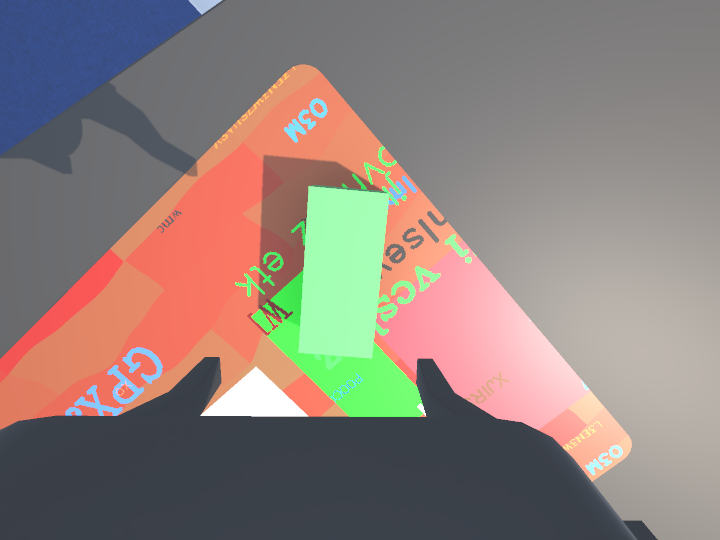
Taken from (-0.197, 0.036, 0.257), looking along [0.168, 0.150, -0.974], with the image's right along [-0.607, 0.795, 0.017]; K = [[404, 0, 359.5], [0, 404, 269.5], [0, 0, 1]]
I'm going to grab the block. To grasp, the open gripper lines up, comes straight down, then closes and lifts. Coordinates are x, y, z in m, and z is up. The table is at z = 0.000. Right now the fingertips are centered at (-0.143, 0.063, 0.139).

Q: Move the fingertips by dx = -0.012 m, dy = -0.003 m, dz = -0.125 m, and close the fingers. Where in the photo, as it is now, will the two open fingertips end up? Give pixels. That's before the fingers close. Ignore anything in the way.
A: (292, 258) and (393, 259)

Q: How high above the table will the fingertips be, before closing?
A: 0.015 m

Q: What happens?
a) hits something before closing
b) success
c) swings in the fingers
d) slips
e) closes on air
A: b
